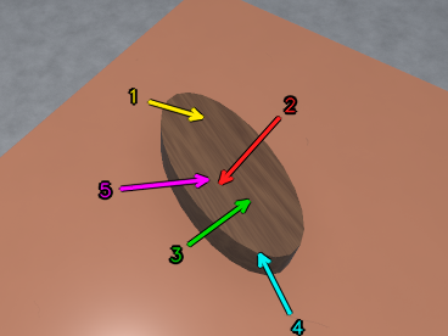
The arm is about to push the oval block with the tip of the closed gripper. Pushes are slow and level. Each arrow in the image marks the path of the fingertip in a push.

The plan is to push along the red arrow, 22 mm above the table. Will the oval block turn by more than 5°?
No
